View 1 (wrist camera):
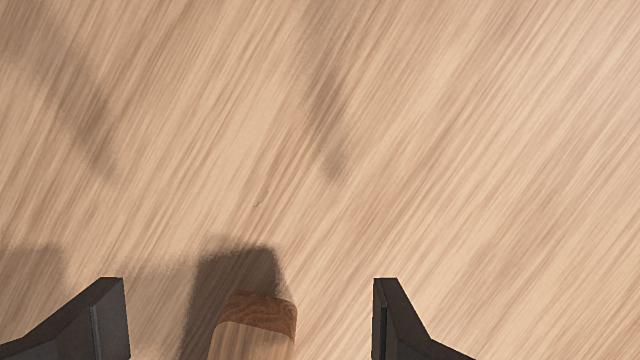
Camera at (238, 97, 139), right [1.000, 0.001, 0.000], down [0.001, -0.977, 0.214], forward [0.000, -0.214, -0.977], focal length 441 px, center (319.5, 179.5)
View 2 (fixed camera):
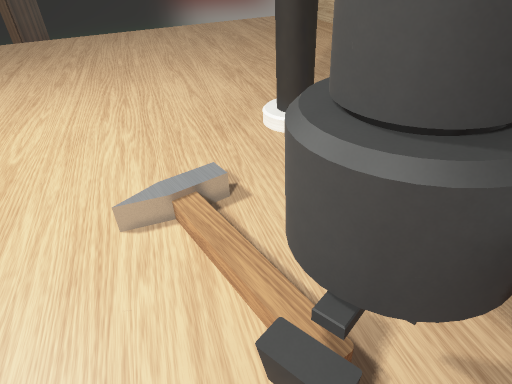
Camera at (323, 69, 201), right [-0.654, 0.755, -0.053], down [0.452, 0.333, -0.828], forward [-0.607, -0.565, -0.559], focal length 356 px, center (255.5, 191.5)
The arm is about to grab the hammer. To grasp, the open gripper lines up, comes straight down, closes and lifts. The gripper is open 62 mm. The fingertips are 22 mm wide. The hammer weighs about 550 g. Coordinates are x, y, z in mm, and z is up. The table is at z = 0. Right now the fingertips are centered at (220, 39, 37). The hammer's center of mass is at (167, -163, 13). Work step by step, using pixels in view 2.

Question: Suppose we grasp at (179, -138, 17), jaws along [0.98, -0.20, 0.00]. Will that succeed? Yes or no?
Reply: Open fingertips: (162, 228) and (225, 199)
Their height above the table: 17 mm
Way in: clear.
The fingers overlap it by 3 mm from their tips.
Width at the pads: 26 mm
Once gripped, the pads press on it head-on.
Weight: about 550 g
Center of mass: (188, 200), 28 mm horizontally from the middle of where it's gripped
The pads can hold that.
Answer: Yes
